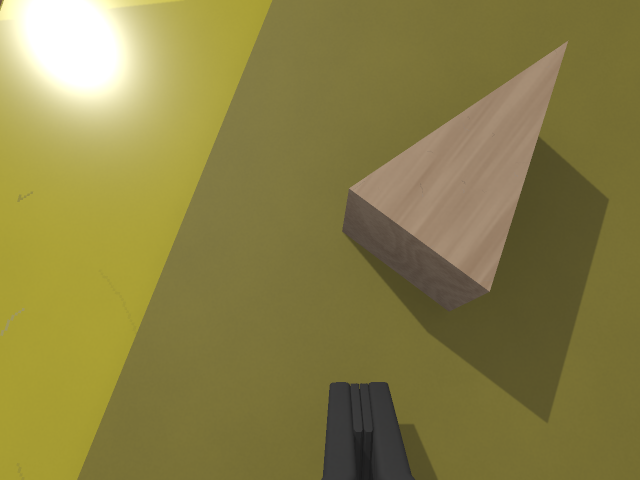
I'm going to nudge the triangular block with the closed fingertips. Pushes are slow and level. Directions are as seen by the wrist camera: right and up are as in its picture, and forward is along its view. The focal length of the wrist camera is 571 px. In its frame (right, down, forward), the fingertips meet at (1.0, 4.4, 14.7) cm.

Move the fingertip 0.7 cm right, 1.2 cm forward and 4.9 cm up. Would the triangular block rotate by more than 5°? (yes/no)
yes

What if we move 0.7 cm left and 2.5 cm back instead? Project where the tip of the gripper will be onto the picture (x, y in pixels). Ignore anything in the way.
(331, 447)

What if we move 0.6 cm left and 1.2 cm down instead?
(335, 457)

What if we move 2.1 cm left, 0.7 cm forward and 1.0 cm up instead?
(277, 366)
